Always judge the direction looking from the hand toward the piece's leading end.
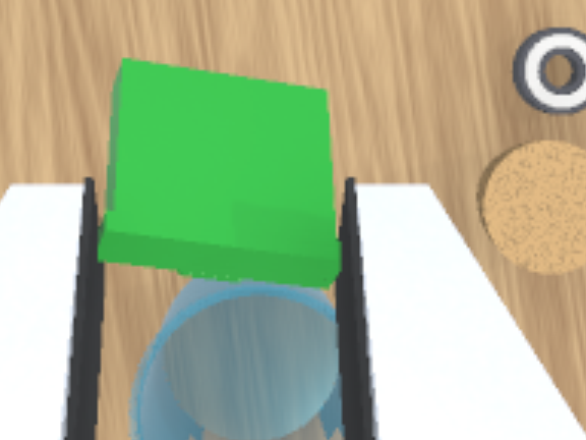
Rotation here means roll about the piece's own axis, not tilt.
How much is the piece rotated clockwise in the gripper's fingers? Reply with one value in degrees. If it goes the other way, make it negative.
+15
